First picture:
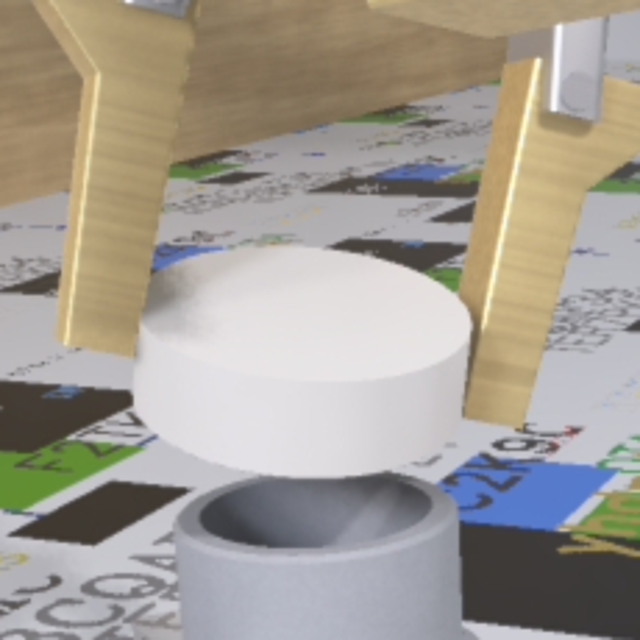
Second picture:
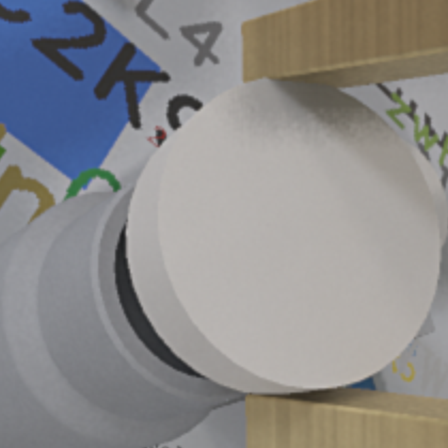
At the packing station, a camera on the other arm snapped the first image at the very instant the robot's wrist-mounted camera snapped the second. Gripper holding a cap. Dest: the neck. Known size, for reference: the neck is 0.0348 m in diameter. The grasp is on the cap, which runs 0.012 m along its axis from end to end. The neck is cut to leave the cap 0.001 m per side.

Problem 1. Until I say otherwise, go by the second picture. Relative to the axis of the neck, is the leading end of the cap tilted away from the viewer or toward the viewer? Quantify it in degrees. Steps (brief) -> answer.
Leading end at [268, 248]
10 mm back along its center line: [302, 232]
If it were straight, that would be at [315, 226]
The difference has a component of 13.0 px toward the viewer
At about 5.65 px/mm, that's 13.0 / 5.65 = 2.3 mm
Its back end leans asin(2.3 / 10) = 13° that way, so its leading end points away from the viewer
=> 13° away

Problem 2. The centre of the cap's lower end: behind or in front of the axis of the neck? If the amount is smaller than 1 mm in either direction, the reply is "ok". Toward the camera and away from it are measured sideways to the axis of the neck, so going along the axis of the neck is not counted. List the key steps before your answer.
The second picture: leading end at [268, 248], neck at [203, 281]
The first picture: leading end at [299, 401], neck at [316, 509]
Let g be the gap along the axis, d the offset away from the second picture's camera, and s the offset downward in the second picture
s ≈ -0.3 mm
In the second picture it looks 9.7 mm out along the axis: 0.6 g + 0.8 d = 9.7
In the first picture it looks 13.2 mm out along the axis: 0.95 g + 0.27 d + 0.15 s = 13.2
Solving: g = 13.3 mm, d = 2.1 mm
=> behind

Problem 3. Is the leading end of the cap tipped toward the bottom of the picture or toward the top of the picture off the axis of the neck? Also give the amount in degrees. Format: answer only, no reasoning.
0°

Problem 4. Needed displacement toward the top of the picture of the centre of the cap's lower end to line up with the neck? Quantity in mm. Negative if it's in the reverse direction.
-0.3
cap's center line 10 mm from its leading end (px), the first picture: [304, 326]
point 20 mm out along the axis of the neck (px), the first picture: [306, 350]
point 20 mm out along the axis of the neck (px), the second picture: [289, 240]
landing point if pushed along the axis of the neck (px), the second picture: [213, 274]
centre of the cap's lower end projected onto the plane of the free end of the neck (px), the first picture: [305, 505]
